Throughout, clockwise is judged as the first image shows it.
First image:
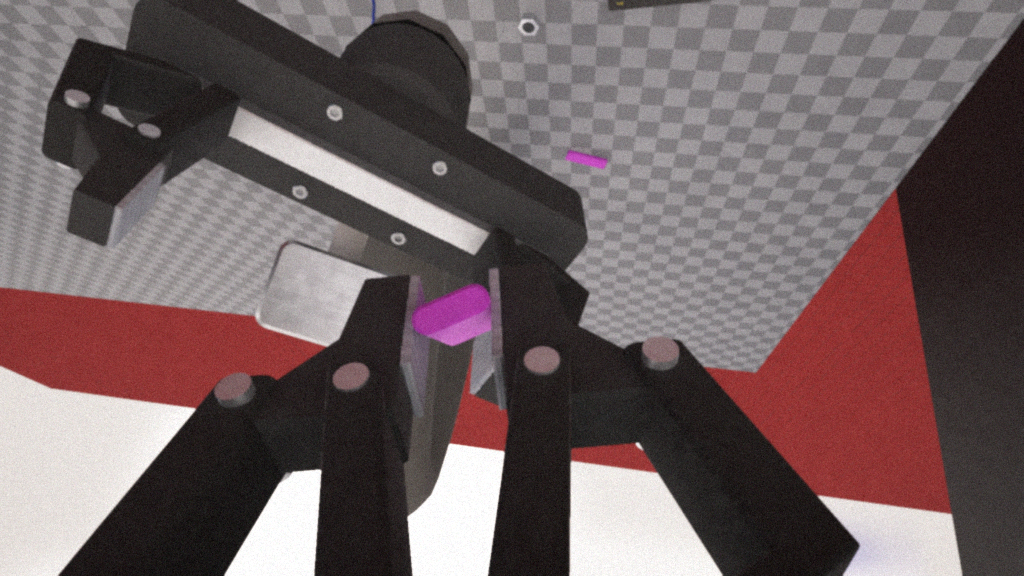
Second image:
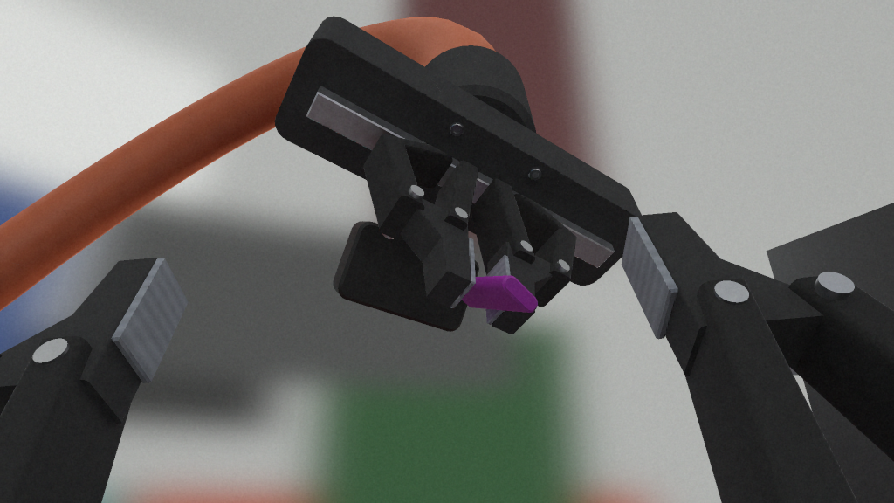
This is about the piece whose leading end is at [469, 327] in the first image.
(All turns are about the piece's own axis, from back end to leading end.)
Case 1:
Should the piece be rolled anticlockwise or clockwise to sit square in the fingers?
Clockwise
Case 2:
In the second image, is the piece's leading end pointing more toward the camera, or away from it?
Toward
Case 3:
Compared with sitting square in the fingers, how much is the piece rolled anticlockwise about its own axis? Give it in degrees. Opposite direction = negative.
18.8
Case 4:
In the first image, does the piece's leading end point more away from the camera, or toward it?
Away
